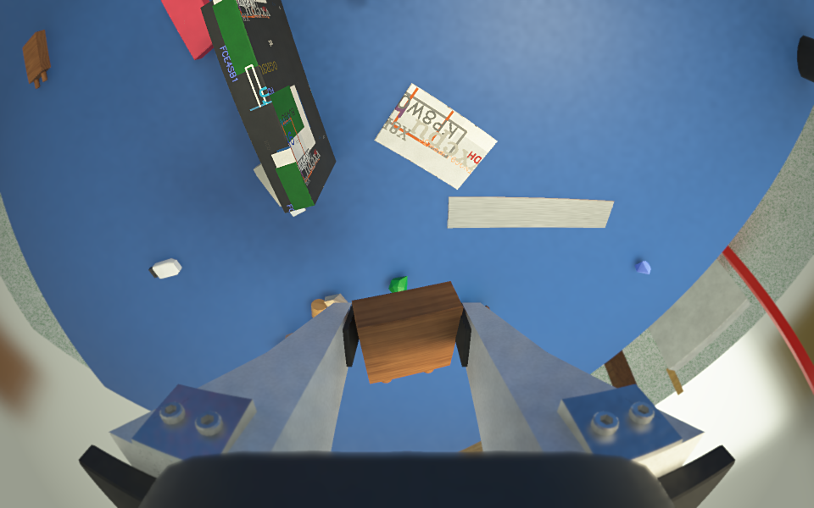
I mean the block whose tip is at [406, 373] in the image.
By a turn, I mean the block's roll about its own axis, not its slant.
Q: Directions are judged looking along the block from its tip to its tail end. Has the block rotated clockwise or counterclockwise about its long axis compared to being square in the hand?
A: Clockwise
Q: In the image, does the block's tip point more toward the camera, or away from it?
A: Away
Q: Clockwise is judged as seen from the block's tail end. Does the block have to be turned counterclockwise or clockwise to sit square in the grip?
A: Clockwise
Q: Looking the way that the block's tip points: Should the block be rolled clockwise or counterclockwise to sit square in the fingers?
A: Clockwise
